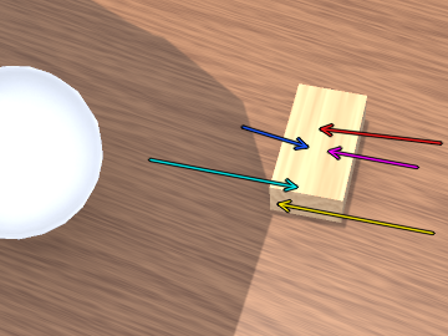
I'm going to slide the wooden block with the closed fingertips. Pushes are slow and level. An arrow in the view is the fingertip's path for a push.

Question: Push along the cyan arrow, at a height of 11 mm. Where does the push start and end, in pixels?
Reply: From [150, 159] to [295, 187]

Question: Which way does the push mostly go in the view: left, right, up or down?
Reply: right

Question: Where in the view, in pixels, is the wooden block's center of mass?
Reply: [319, 151]

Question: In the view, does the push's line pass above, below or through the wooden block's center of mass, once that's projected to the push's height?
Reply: Below it

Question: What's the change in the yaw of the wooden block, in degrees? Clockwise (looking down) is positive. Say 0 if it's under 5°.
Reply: -23
